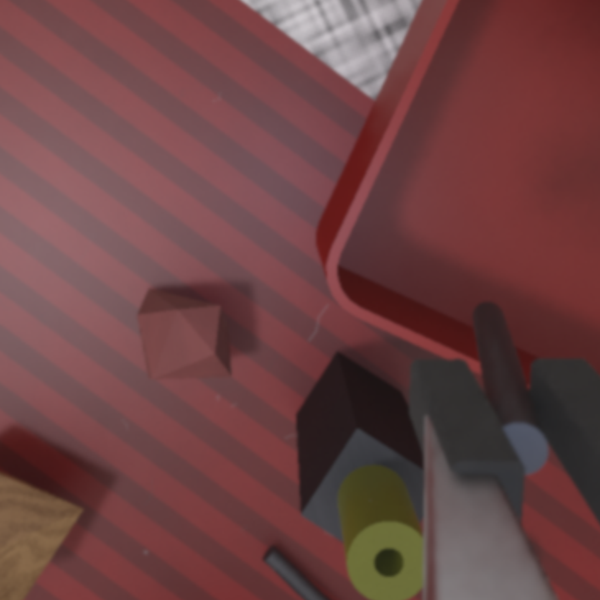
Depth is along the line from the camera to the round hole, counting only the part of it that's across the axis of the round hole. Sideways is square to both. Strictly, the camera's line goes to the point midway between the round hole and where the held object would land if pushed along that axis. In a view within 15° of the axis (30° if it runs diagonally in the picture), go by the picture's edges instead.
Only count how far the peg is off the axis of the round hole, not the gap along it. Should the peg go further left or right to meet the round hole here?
left
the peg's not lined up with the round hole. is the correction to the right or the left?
to the left
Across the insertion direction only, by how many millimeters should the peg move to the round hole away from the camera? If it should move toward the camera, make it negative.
+38.9 mm
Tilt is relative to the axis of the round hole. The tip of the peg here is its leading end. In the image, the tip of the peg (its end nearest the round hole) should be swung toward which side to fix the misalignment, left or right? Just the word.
left
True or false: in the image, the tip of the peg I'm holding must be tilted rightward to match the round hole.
False
